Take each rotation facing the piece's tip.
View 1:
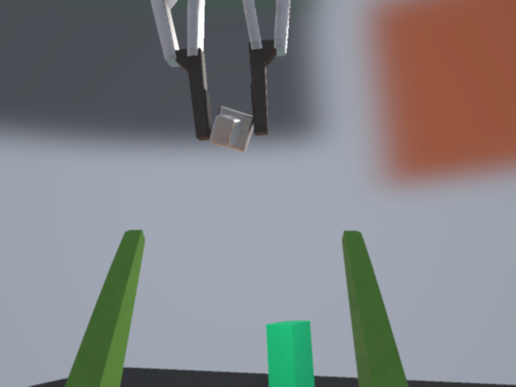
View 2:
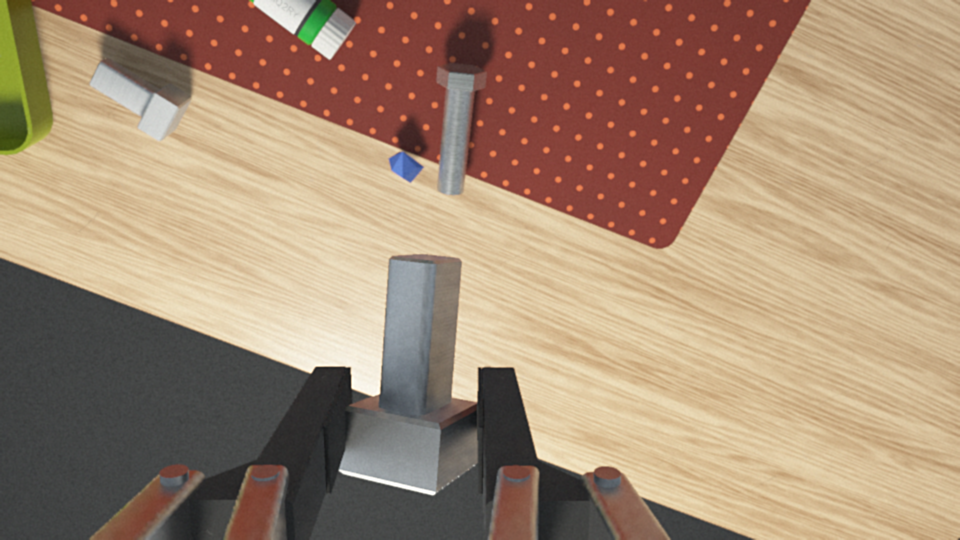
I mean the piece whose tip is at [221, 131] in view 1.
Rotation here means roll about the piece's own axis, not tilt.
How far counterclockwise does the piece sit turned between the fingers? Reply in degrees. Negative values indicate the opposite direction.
-23
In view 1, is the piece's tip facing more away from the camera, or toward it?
Toward
